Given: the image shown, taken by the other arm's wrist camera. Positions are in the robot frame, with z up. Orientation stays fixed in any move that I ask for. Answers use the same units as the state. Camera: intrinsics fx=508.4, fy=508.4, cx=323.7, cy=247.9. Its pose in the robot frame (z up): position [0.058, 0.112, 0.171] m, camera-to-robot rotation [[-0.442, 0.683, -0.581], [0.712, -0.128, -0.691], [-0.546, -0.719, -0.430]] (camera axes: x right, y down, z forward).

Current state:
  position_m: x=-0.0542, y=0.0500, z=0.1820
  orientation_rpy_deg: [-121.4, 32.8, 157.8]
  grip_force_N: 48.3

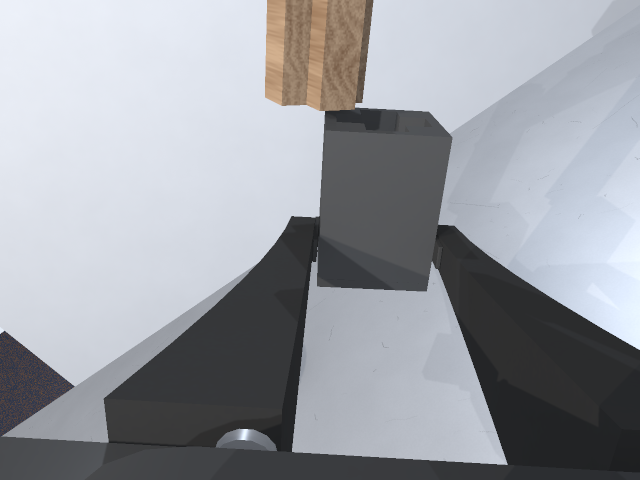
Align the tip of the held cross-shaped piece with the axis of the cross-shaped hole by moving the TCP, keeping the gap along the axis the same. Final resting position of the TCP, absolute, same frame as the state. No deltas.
x=-0.0574, y=0.0637, z=0.1727
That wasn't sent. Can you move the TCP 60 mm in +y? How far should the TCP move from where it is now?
x=0.0000, y=0.0600, z=0.0000
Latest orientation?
[-121.4, 32.8, 157.8]
